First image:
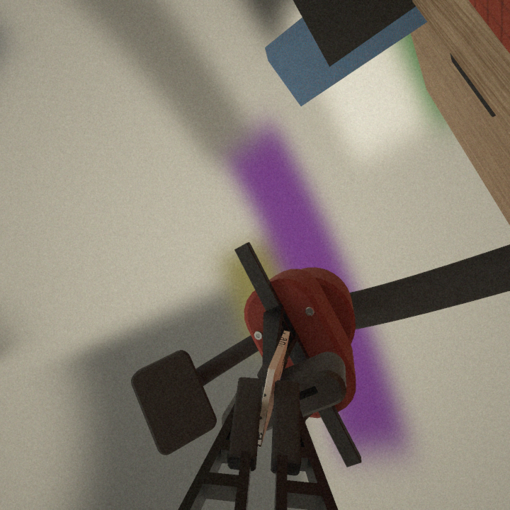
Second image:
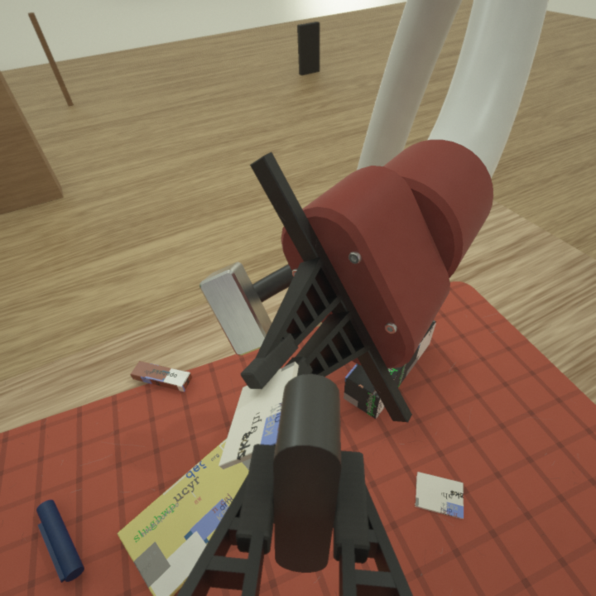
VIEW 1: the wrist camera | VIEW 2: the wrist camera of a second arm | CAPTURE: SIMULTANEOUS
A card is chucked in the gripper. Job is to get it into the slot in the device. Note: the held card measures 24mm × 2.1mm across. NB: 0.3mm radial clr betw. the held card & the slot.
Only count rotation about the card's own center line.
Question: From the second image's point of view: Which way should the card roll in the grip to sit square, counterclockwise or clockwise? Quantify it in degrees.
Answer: clockwise, 7°
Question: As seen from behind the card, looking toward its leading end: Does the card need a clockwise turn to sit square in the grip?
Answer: no
